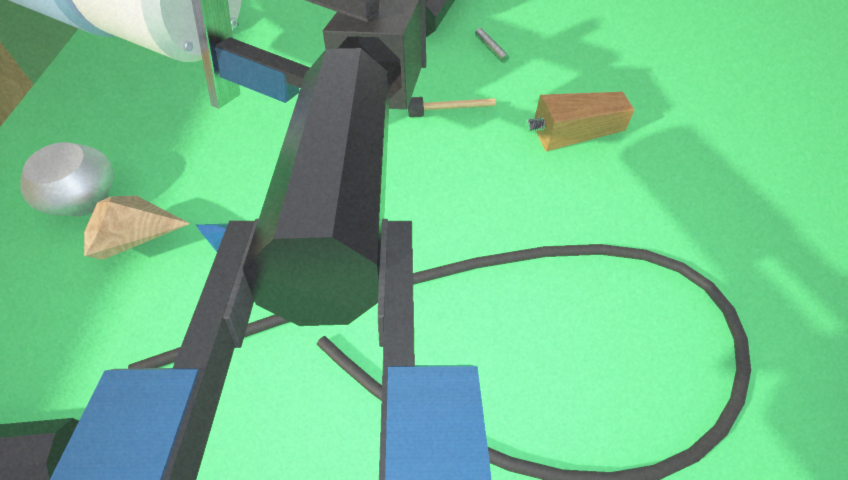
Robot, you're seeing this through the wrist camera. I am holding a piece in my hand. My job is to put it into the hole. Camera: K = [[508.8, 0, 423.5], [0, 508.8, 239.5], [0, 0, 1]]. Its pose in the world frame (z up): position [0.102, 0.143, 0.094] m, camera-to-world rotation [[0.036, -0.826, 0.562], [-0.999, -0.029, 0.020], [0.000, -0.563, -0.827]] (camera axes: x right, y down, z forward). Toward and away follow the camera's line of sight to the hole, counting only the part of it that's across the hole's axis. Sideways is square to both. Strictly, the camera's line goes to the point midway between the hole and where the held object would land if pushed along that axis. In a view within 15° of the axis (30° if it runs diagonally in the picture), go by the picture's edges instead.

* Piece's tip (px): [348, 88]
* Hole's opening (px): [366, 72]
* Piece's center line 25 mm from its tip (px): [341, 125]
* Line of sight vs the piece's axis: 27°
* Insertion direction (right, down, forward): [0.14, -0.67, 0.73]
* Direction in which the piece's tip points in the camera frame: [-0.03, -0.68, 0.73]
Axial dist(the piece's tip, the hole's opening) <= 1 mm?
No
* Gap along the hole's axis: 31.0 mm
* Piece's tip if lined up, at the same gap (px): [346, 110]
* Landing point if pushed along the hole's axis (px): [368, 51]
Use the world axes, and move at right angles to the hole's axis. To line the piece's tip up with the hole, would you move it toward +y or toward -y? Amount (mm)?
1.4 mm +y
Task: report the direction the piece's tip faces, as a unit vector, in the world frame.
[0.97, 0.06, -0.22]
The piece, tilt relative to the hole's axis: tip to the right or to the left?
Left
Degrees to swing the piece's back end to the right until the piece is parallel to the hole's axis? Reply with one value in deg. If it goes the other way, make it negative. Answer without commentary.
-9
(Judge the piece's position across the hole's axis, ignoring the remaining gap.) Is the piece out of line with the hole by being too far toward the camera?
Yes
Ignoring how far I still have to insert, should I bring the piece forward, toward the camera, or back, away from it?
I should bring it back.
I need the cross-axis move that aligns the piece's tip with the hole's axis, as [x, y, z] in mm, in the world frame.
[-1.7, 1.4, -8.3]
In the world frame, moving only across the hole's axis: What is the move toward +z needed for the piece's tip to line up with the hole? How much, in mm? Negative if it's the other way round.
-8.3
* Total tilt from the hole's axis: 10°
